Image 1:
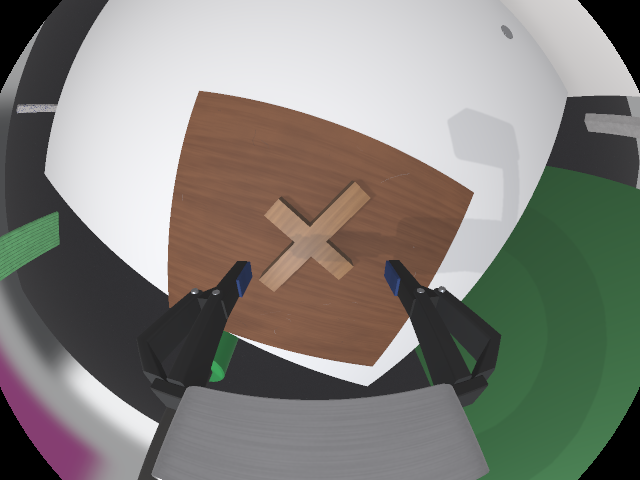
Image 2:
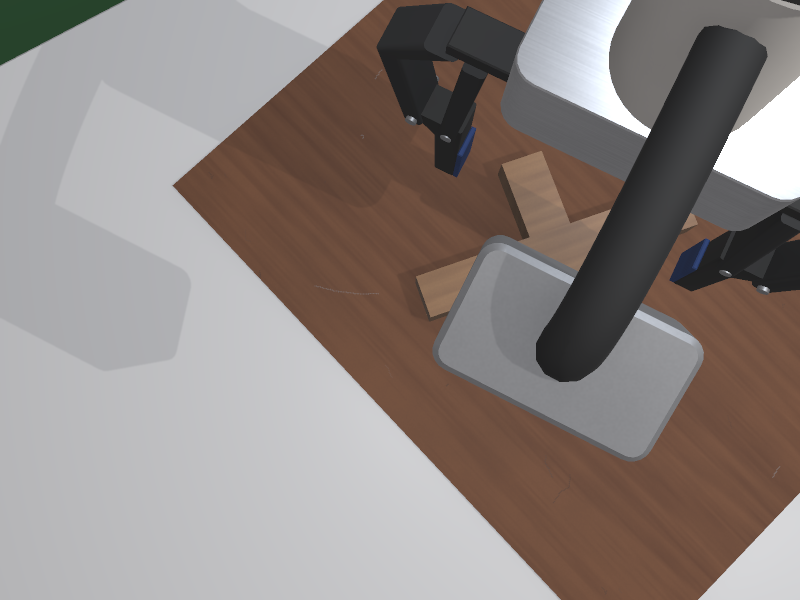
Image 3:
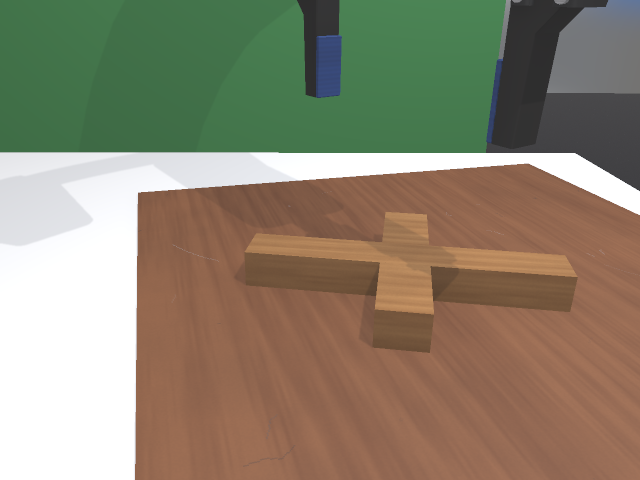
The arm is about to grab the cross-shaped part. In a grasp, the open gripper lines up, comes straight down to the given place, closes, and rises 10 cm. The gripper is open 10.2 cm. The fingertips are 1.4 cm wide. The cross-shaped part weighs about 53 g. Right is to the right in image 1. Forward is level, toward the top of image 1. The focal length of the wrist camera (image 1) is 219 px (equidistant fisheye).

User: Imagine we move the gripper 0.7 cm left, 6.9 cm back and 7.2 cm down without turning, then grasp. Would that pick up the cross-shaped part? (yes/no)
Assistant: no

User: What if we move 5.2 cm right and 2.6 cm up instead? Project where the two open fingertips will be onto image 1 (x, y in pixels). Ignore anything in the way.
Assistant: (319, 288) and (457, 280)

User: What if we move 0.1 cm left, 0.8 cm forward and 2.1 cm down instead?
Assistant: (256, 249) and (378, 248)
